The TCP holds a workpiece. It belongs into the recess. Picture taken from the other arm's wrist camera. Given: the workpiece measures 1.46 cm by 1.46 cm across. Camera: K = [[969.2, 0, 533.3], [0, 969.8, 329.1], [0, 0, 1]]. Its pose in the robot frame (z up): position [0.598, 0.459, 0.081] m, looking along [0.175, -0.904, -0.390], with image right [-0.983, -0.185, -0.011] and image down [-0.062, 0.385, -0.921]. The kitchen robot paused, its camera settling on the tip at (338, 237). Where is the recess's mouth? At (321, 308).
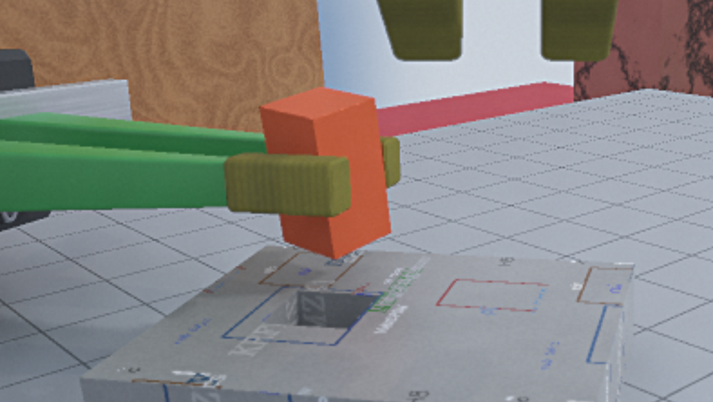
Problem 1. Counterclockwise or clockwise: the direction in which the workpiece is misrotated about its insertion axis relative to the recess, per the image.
clockwise
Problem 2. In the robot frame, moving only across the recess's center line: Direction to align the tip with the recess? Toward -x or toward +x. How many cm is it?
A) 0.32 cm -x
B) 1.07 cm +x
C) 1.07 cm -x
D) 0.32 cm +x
A
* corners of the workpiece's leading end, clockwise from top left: (283, 242), (340, 217), (391, 233), (335, 260)
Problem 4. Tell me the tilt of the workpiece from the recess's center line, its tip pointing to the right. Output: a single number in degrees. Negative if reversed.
3
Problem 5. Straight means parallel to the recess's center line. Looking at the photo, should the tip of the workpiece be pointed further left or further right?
It should be pointed further left.
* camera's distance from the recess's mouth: 17.7 cm
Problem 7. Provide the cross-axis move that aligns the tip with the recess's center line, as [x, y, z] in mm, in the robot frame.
[-3.2, 18.2, 0.0]
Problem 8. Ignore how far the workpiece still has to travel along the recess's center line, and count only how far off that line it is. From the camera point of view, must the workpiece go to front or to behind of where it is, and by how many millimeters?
To front, 18.0 mm
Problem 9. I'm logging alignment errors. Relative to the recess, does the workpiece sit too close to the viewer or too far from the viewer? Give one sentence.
It sits too far from the viewer.
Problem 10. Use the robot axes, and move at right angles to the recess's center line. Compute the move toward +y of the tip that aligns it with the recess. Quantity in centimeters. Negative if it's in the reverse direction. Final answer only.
1.82
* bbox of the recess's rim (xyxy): [259, 290, 379, 329]
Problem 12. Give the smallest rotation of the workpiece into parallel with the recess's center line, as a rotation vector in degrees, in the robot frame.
[7, 0, 0]
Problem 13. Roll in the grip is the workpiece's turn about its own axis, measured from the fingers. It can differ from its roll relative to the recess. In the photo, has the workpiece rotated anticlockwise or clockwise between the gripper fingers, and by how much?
It has rotated 28° clockwise between the fingers.
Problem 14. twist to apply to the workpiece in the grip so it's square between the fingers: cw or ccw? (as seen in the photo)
ccw
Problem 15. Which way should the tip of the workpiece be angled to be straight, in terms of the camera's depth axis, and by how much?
Toward the camera, 6°
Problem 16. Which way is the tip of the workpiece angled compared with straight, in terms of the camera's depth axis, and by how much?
Away from the camera, 6°
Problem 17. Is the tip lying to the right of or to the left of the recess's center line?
right
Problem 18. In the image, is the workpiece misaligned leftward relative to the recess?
No
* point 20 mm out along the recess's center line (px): (309, 199)
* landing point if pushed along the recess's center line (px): (341, 273)
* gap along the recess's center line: 0.74 cm
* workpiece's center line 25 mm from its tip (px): (318, 110)
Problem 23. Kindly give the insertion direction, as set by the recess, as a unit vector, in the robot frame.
[0.00, 0.00, -1.00]
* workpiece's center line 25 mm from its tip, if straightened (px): (325, 106)
